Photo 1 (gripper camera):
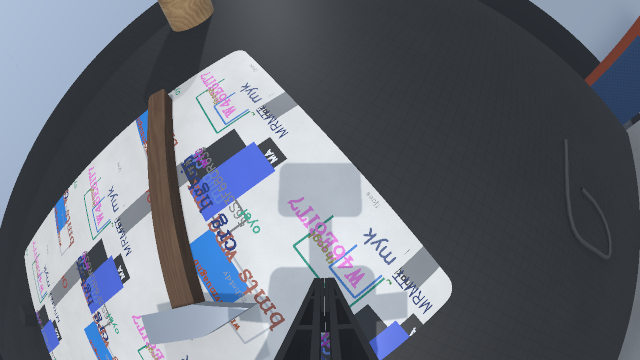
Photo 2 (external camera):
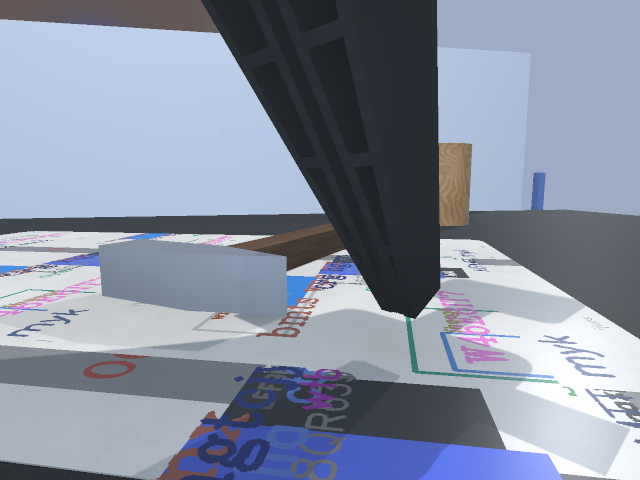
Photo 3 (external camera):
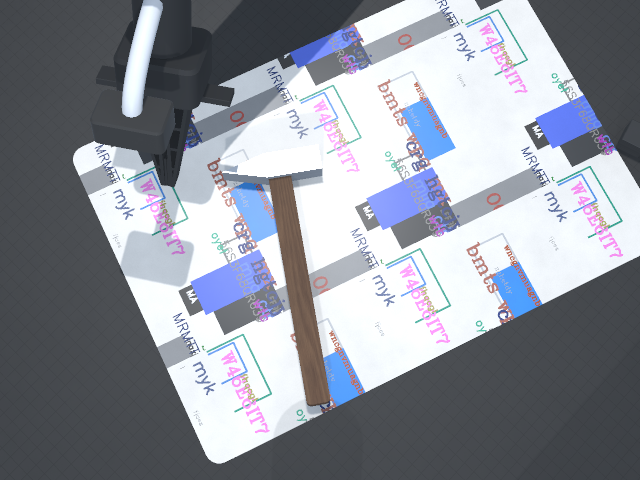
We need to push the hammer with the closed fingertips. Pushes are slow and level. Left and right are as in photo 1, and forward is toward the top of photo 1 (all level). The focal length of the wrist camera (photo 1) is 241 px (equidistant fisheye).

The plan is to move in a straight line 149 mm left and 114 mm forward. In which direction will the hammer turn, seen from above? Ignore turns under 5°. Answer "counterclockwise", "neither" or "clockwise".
counterclockwise
